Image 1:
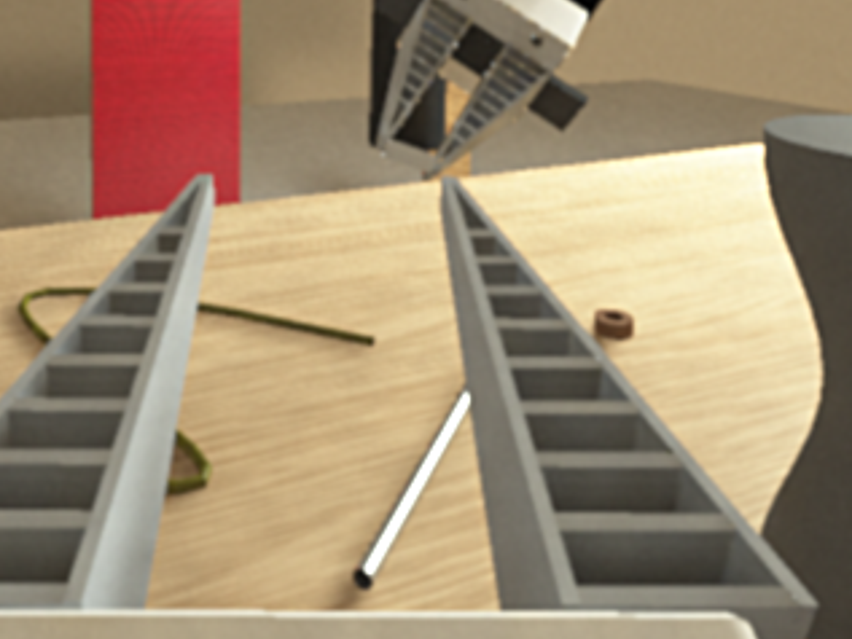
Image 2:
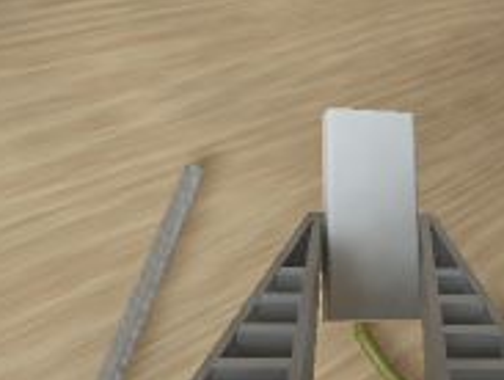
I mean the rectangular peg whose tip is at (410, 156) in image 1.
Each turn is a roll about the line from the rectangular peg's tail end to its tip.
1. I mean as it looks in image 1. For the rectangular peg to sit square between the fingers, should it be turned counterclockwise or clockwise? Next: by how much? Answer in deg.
Clockwise, 15°
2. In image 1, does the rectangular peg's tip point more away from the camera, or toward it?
Toward
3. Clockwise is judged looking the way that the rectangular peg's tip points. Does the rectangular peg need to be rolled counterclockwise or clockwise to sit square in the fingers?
Counterclockwise
